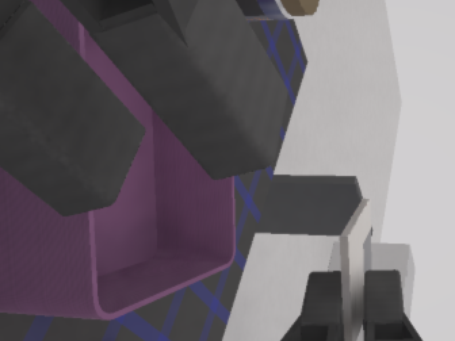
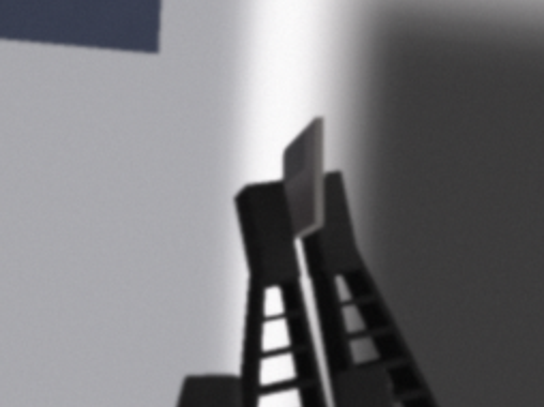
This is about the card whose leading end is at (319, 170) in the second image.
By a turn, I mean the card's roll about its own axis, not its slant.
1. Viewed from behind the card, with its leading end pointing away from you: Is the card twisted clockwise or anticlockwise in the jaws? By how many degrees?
12° anticlockwise

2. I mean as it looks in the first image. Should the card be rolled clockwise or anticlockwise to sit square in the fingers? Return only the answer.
anticlockwise
